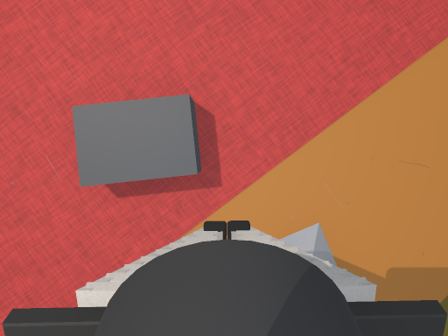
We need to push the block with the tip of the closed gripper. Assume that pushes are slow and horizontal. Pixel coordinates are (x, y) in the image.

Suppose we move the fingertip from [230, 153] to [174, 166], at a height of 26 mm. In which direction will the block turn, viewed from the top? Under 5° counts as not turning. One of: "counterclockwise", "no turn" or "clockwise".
clockwise

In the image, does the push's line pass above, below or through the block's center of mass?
Below it
